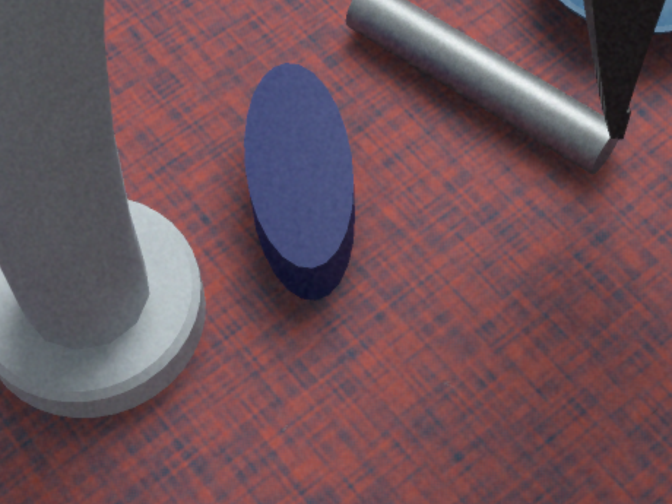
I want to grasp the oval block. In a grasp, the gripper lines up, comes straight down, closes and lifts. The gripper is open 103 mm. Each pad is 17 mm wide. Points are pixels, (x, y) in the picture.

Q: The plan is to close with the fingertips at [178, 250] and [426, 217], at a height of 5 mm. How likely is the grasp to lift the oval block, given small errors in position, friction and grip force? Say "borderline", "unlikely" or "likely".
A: likely
